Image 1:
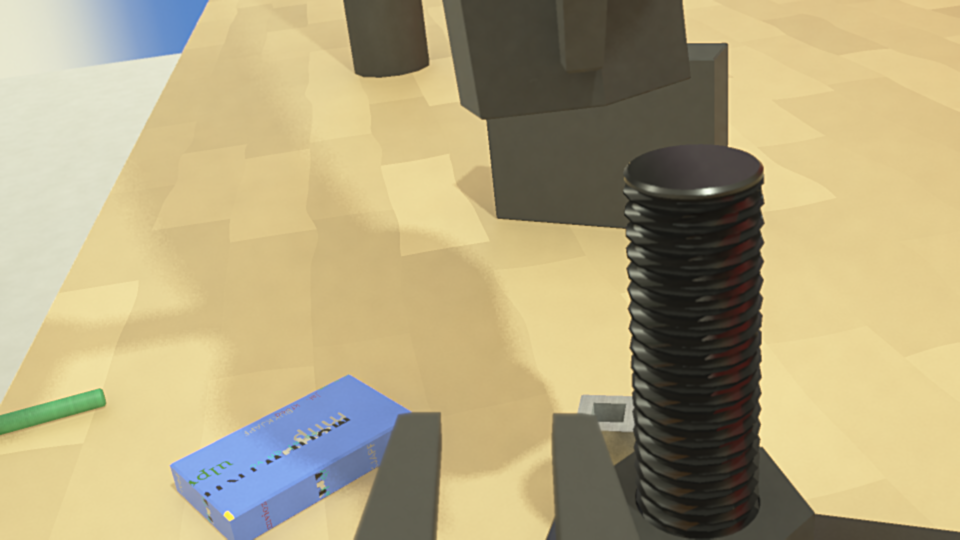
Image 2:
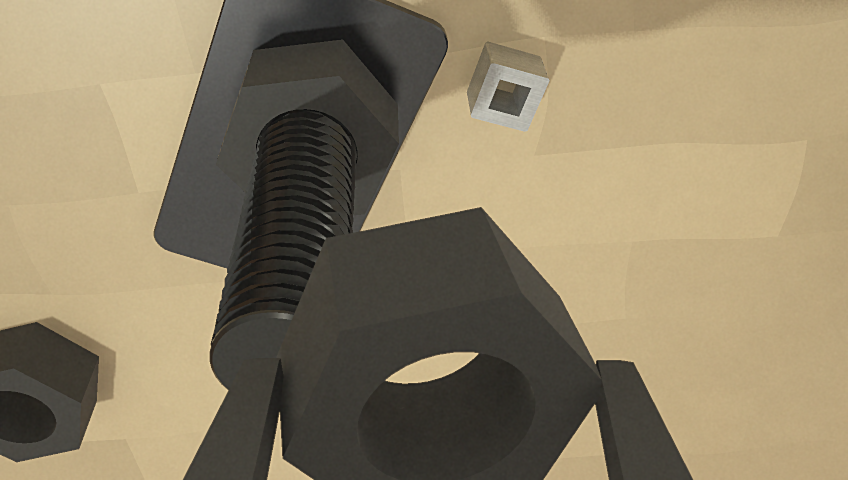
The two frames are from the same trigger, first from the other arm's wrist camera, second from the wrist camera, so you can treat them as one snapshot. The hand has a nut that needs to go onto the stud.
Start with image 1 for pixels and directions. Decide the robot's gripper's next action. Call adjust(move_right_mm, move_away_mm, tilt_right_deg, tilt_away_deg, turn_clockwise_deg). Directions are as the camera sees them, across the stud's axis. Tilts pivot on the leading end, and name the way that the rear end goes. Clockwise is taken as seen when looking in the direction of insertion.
adjust(20.7, -20.5, 5, -8, 0)
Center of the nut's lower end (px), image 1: (570, 93)
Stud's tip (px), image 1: (692, 165)
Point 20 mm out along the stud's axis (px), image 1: (691, 47)
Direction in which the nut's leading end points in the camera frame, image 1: [0.17, 0.94, 0.29]
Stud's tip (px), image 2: (276, 364)
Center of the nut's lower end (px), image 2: (420, 324)
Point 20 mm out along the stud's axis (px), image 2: (263, 459)
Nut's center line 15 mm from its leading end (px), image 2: (439, 393)
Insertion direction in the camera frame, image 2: [-0.04, -0.60, 0.80]
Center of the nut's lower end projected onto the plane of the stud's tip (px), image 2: (418, 290)
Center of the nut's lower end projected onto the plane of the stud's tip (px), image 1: (573, 134)
